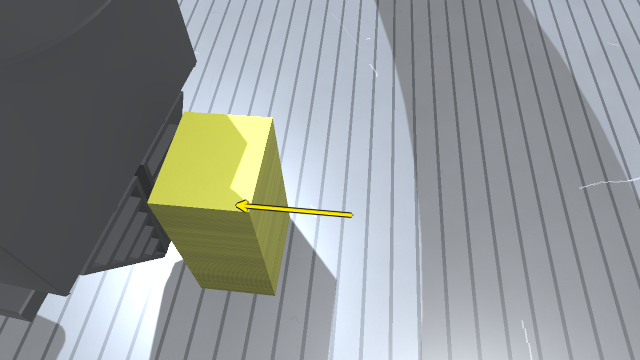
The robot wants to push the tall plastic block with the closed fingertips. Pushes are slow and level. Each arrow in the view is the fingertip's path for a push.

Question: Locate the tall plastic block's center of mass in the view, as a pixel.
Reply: (233, 211)
